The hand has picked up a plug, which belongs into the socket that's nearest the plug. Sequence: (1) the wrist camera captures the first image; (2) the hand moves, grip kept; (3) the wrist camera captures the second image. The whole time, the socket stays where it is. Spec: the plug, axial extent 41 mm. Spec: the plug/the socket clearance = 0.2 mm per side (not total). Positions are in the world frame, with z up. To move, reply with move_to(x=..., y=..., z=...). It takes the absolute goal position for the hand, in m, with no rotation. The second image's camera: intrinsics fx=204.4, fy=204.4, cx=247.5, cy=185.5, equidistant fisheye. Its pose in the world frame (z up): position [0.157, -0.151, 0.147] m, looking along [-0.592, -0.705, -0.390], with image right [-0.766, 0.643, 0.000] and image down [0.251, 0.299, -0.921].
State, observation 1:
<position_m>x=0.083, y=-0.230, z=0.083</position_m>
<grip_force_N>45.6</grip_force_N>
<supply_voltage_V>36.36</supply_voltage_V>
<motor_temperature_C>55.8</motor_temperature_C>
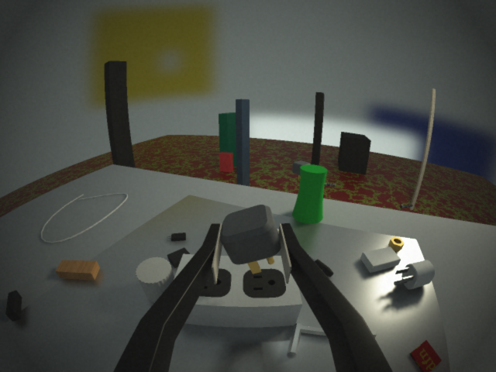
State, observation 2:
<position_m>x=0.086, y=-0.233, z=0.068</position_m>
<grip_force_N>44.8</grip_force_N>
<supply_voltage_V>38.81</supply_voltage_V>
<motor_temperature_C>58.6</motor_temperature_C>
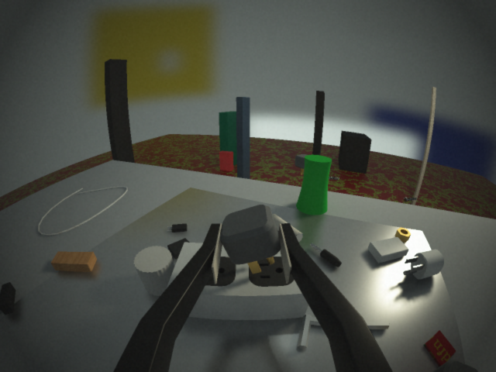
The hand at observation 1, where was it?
x=0.083, y=-0.230, z=0.083
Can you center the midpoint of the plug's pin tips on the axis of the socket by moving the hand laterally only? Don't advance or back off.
move_to(x=0.081, y=-0.229, z=0.068)
